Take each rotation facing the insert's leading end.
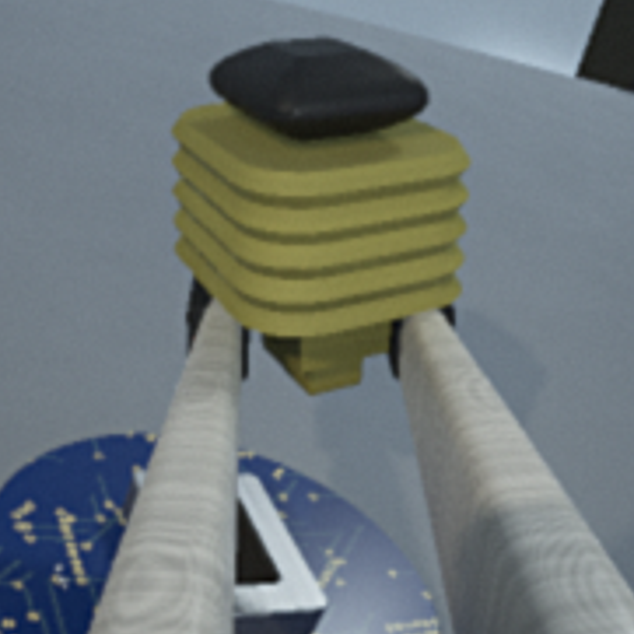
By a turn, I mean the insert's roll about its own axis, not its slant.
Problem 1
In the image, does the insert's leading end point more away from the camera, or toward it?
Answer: Away

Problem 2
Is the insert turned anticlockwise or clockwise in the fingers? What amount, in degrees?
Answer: 23° clockwise

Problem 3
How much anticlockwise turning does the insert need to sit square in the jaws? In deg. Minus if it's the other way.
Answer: 23
